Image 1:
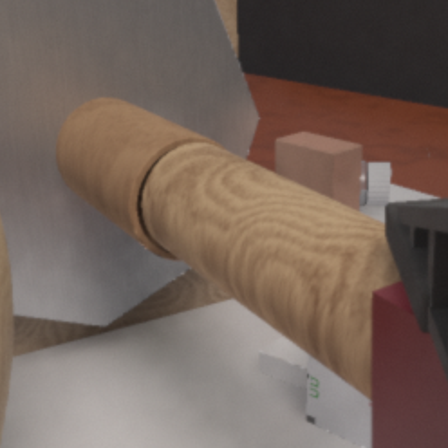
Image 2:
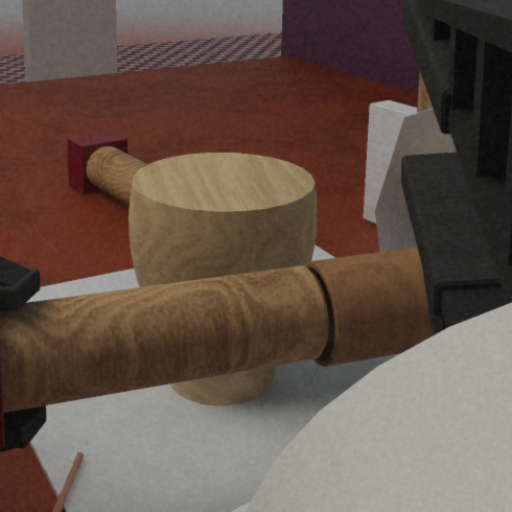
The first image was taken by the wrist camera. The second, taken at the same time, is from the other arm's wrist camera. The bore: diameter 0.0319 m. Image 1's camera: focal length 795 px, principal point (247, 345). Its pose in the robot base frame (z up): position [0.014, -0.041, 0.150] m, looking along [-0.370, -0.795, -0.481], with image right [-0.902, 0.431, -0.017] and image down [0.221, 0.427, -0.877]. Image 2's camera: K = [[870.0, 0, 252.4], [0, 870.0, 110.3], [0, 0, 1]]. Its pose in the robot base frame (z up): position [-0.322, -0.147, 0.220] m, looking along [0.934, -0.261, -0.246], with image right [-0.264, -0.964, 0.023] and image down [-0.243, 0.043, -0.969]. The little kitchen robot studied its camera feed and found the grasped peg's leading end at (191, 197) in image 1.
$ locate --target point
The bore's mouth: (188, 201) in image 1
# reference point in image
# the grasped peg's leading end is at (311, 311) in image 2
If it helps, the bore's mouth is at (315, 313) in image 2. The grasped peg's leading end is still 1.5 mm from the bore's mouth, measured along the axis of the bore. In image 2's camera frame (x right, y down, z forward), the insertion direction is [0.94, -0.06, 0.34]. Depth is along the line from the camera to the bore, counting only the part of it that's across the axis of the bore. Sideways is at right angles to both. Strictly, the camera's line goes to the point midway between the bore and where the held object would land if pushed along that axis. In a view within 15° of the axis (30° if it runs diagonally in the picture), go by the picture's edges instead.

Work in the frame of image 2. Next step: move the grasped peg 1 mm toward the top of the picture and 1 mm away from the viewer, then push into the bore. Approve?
Not yet. That move goes the wrong way. Shift the grasped peg 1 mm toward the bottom of the picture and 1 mm away from the viewer. Then guide it straight in.
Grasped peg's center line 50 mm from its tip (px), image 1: (288, 255)
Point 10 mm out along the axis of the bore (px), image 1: (205, 210)
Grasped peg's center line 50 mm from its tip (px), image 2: (170, 332)
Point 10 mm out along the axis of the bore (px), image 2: (288, 317)
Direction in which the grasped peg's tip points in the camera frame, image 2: [0.94, -0.06, 0.34]
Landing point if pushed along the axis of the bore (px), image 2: (315, 310)
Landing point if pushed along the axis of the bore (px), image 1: (189, 196)
